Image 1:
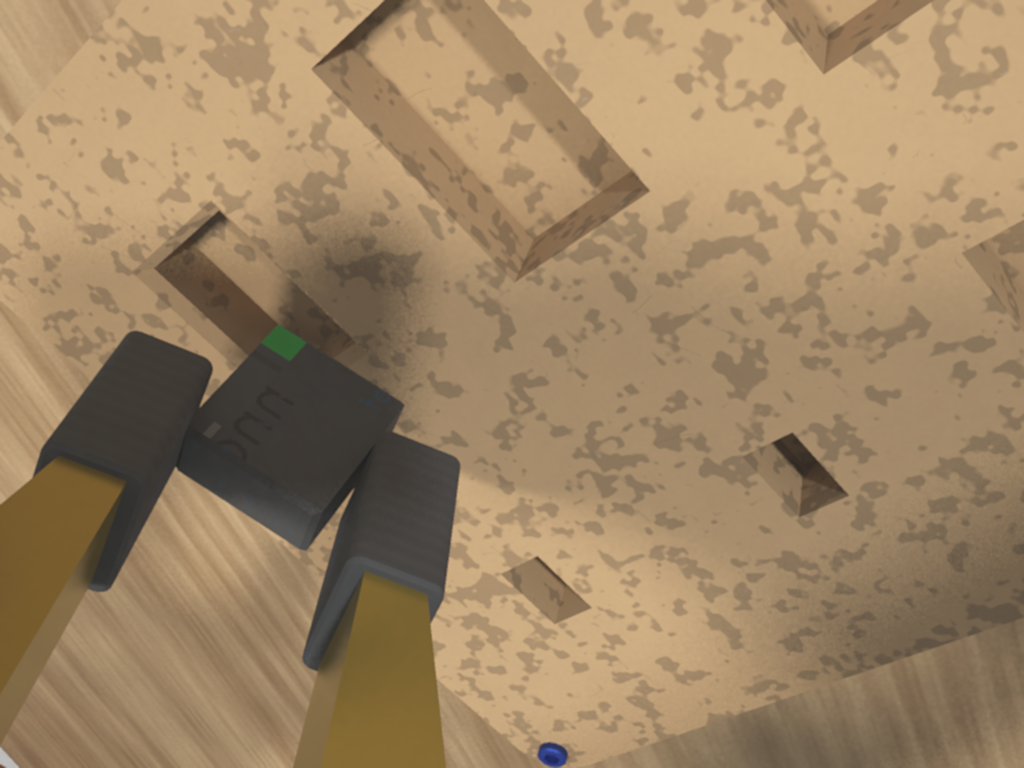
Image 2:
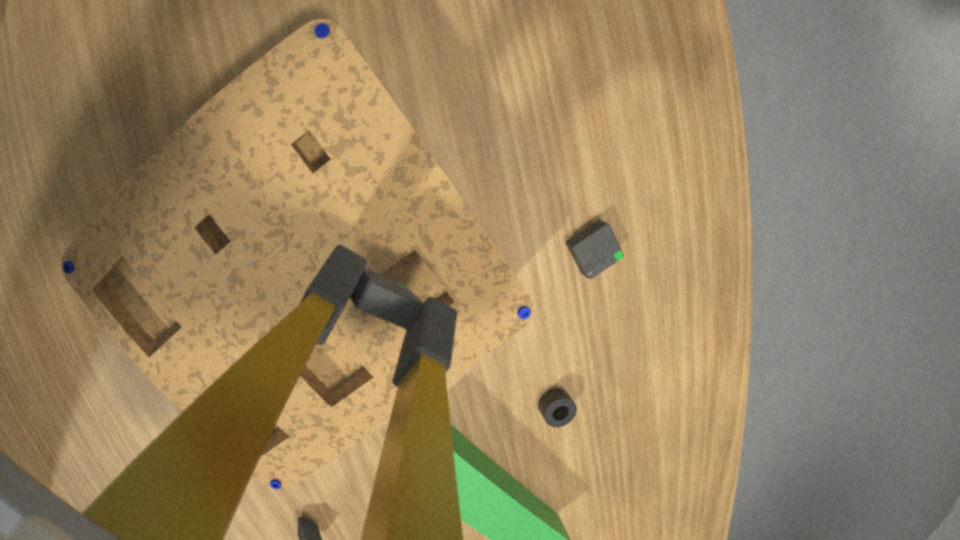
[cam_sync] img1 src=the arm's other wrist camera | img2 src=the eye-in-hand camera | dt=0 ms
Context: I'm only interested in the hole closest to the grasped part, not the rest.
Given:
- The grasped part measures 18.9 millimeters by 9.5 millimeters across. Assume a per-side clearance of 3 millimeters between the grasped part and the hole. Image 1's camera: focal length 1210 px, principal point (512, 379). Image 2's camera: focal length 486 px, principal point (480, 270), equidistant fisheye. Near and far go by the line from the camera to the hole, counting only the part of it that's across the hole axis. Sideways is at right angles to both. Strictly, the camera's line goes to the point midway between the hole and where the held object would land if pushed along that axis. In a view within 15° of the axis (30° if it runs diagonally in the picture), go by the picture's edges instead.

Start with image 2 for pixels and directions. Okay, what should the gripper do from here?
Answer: Tilt the grasped part's back end 12.2 degrees left, pivoting on its leading end. Roll it 24.1 degrees clockwise, as seen from its back end. Shift the grasped part 14.0 mm right and 6.7 mm farther from the camera. Then guide it straight in.
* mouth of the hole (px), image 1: (249, 312)
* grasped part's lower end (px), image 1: (336, 382)
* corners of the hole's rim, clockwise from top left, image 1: (147, 275), (213, 216), (351, 349), (282, 398)
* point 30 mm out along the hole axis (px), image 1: (144, 457)
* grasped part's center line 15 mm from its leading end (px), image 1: (270, 460)
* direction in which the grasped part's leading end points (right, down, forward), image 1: [0.43, -0.62, 0.66]
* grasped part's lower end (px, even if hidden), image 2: (376, 287)
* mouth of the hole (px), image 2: (418, 290)
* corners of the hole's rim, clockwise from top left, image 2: (379, 277), (414, 250), (455, 303), (421, 328)
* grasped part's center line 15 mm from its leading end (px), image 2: (386, 301)
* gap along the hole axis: 8.5 mm
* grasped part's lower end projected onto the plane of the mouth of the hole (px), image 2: (375, 279)
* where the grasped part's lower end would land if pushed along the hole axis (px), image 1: (358, 344)
